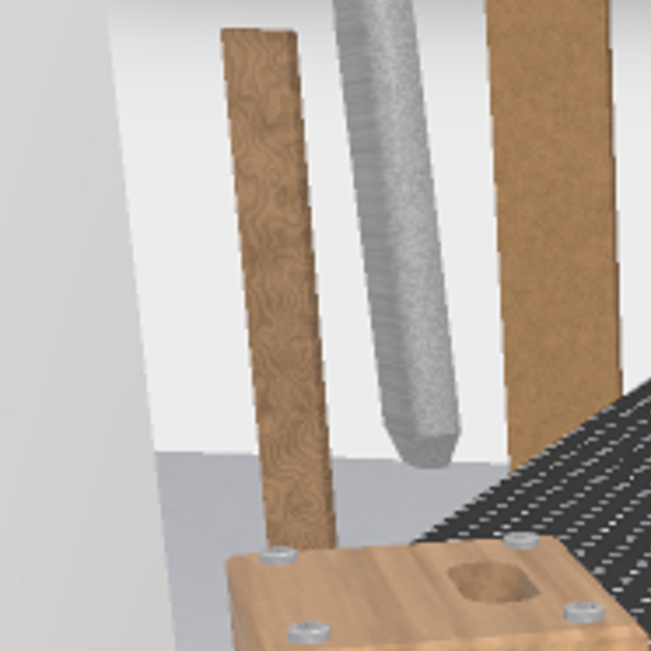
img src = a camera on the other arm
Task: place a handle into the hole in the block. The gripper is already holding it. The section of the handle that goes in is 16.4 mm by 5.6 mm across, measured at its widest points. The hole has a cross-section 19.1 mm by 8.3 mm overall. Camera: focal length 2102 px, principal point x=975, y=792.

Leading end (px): x=425, y=463
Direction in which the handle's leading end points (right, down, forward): [0.04, 0.95, 0.29]
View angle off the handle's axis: 83°
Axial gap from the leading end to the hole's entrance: 11.6 mm
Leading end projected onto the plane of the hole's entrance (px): x=432, y=564

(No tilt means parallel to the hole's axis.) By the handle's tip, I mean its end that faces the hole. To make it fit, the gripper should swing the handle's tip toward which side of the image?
Left

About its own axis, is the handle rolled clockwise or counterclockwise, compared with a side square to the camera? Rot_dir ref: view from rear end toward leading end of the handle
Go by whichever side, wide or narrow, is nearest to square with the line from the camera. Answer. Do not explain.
Counterclockwise

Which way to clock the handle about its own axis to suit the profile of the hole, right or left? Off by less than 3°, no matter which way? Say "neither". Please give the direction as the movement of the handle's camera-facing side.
Left

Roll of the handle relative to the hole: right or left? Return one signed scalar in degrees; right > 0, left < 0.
7

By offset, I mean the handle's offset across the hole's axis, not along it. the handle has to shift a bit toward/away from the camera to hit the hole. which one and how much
toward, 9.1 mm

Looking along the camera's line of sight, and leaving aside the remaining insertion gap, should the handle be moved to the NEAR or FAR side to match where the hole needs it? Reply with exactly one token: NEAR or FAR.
NEAR

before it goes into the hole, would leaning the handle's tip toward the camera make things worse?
yes

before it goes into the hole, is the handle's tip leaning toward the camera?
yes
